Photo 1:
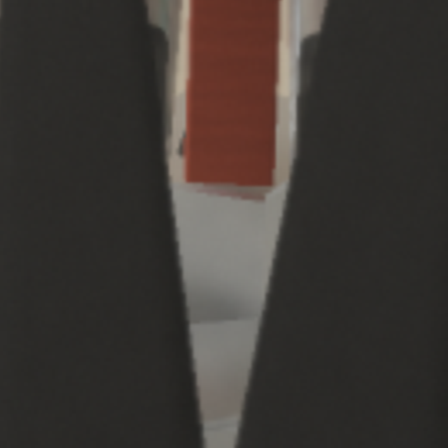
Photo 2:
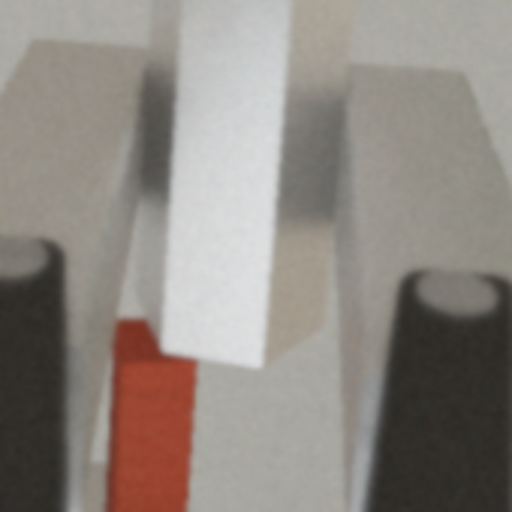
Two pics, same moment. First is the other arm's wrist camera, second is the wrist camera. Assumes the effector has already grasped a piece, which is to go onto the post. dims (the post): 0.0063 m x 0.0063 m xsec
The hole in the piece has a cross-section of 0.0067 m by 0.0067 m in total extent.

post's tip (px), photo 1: x=229, y=158
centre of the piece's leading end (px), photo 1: x=228, y=137
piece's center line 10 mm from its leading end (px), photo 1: x=224, y=254
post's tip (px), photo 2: x=155, y=339
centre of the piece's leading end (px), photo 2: x=228, y=314
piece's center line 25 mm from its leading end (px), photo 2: x=248, y=34
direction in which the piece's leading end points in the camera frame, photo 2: [-0.06, 0.95, 0.31]
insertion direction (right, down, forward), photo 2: [-0.06, 0.95, 0.31]
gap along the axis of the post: 0.002 m
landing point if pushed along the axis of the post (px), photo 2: x=226, y=337
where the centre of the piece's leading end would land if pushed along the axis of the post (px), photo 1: x=229, y=111
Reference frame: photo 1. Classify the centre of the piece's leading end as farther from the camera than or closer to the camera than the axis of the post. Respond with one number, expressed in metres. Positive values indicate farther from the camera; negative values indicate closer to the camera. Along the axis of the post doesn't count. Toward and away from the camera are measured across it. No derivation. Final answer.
+0.006
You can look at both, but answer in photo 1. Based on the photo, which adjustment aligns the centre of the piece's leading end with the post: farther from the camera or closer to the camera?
closer
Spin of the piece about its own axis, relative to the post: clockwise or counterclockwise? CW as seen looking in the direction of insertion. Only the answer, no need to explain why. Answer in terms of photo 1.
counterclockwise
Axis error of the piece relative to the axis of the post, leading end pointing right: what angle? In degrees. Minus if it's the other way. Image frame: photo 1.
0.0
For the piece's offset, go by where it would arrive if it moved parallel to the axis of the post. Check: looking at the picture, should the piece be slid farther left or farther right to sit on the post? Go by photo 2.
Farther left
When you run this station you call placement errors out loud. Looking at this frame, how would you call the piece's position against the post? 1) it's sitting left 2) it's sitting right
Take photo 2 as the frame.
2
